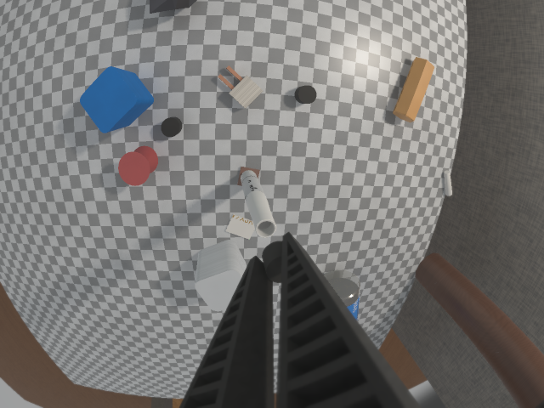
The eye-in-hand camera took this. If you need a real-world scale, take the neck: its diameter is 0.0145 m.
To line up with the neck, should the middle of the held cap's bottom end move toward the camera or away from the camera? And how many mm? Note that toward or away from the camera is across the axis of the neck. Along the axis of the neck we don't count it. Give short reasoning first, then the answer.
Leading end at (277, 254), neck at (266, 228)
Gap along the axis ≈ 23.0 mm
Pushed straight on, it lands at (270, 235)
Its miss has a component of 7.6 px away from the camera
Scale that way ≈ 1.26 px/mm
Offset = 7.6 / 1.26 = 6.0 mm
=> 6.0 mm toward
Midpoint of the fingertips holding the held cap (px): (277, 254)
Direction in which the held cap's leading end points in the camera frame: [-0.21, -0.39, 0.90]
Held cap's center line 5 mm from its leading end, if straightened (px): (279, 259)
